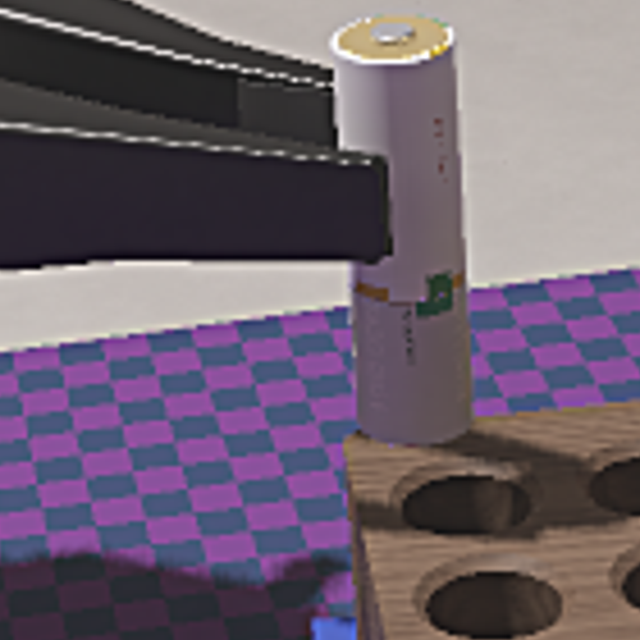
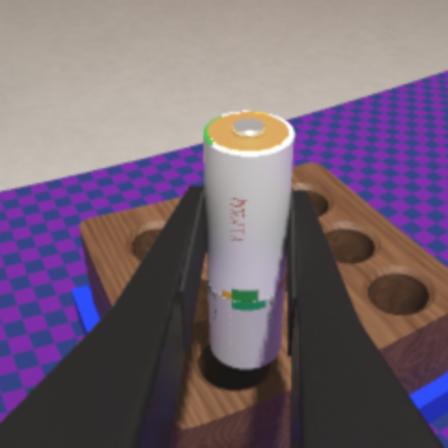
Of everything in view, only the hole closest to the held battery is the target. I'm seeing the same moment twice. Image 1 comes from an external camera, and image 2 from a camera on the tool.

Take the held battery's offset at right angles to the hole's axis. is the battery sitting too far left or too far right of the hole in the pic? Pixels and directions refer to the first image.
too far left
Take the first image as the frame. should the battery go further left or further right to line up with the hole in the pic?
further right
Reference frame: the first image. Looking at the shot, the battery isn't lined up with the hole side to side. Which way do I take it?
Right
